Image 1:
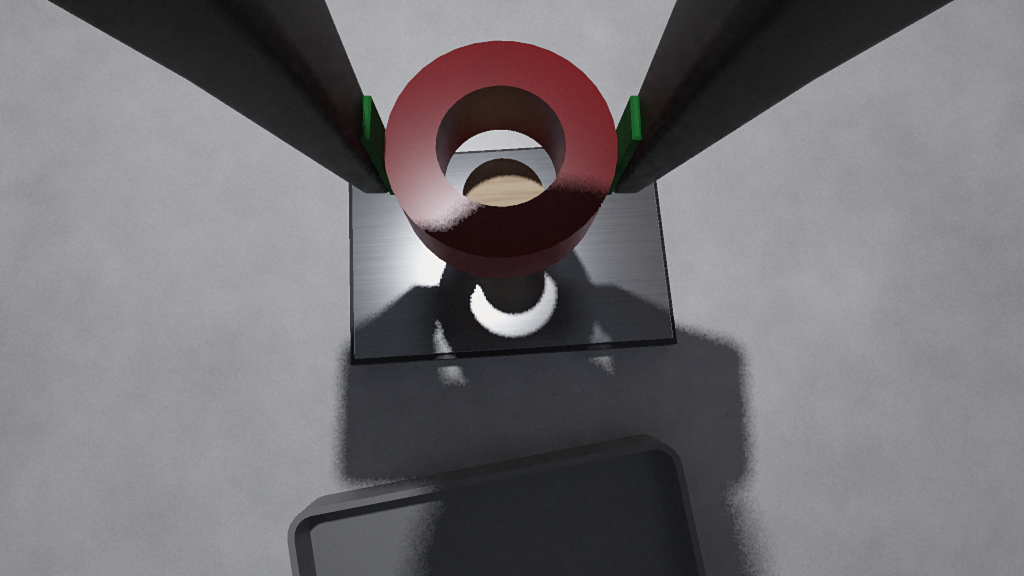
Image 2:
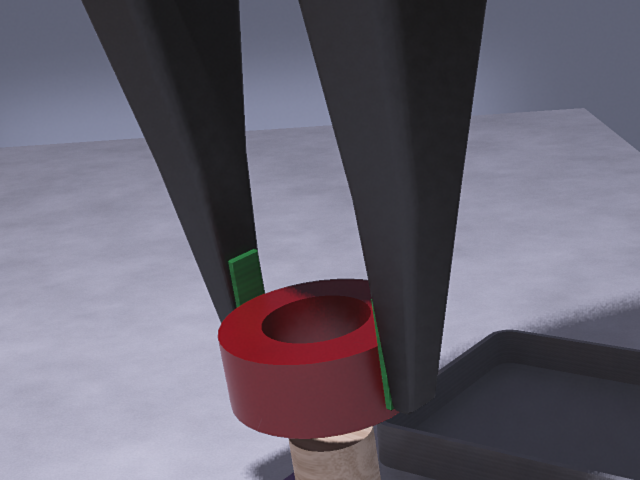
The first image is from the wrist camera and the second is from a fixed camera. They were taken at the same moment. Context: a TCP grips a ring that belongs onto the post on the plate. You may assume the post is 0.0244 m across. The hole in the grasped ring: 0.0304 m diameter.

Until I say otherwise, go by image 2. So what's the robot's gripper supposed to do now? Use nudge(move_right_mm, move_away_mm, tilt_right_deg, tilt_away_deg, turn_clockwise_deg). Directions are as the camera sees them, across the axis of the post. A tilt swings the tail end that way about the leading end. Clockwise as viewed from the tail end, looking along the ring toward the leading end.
nudge(-0.9, 0.2, 0, 0, 0)
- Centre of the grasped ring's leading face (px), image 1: [500, 181]
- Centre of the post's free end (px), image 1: [503, 196]
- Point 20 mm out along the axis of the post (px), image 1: [503, 168]
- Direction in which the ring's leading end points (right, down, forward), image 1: [0.00, 0.19, 0.98]
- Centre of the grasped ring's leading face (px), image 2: [327, 387]
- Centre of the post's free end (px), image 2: [330, 428]
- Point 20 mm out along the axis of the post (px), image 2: [320, 366]
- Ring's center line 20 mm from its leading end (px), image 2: [316, 323]
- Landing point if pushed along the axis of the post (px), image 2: [333, 428]
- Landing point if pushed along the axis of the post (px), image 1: [500, 198]

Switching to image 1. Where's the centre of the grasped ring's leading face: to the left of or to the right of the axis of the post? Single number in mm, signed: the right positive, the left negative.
-1

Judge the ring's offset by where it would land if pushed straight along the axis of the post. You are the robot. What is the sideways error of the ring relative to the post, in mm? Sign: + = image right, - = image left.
-1 mm
